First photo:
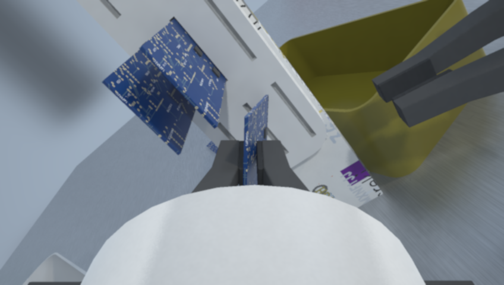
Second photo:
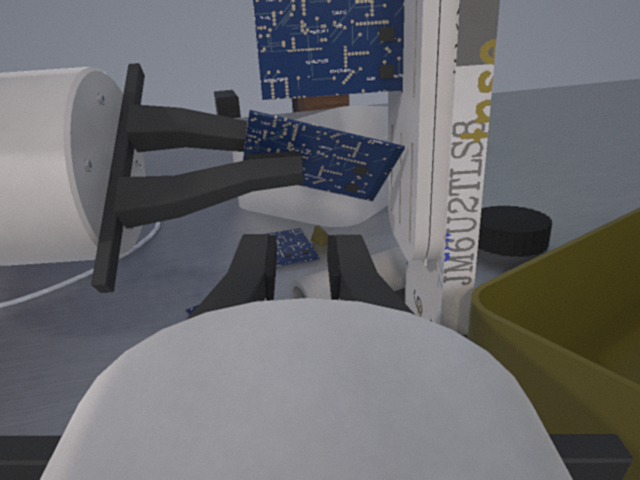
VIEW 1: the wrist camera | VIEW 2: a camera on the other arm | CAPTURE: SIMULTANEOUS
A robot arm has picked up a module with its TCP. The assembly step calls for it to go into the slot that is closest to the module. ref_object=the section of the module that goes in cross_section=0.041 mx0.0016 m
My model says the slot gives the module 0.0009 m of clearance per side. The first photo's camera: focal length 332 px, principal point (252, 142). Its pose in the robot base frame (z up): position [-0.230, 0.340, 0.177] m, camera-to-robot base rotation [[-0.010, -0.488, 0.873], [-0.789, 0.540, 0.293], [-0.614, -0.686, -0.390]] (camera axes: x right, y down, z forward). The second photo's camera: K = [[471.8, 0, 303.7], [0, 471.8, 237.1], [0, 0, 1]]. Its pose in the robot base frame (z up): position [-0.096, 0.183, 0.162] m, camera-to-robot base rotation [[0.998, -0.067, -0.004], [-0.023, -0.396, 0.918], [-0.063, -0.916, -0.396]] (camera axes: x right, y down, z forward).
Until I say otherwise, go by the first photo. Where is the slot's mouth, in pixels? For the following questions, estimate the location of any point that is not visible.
(266, 130)
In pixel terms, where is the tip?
(265, 129)
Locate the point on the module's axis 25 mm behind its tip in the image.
(259, 141)
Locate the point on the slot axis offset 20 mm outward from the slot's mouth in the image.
(268, 146)
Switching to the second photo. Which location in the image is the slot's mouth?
(400, 180)
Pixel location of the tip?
(387, 176)
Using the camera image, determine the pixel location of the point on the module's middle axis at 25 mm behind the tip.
(333, 163)
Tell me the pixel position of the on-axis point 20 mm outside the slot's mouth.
(356, 183)
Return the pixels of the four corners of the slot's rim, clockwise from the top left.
(400, 132), (402, 133), (400, 226), (398, 223)
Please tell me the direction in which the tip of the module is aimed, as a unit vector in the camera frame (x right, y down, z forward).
[0.97, 0.20, 0.11]
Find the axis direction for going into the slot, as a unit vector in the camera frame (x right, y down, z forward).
[1.00, -0.07, 0.00]
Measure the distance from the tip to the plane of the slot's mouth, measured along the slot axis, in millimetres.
5.9
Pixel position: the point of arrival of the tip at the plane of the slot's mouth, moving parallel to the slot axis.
(401, 175)
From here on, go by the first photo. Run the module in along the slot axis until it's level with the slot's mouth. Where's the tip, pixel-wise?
(265, 125)
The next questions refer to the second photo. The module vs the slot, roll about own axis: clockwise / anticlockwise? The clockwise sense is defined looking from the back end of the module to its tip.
clockwise
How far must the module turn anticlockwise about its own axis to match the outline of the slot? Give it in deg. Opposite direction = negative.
38
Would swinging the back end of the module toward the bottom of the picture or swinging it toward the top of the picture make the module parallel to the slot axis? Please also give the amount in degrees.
16 degrees down
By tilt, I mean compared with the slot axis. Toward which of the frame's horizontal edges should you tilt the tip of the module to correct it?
Toward the top edge
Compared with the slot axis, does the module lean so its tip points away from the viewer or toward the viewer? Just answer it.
away
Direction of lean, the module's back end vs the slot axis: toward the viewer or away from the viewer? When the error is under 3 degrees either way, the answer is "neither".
toward
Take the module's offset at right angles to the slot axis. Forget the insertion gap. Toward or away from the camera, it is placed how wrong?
Too much toward the camera
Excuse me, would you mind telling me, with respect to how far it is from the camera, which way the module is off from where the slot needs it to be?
Too near the camera
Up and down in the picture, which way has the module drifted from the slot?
Up
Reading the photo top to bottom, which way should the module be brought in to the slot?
Toward the bottom
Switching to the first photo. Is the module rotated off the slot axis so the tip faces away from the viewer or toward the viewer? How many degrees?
14 degrees away
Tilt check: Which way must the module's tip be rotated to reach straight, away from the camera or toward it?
The tip must be rotated 14° toward the camera.
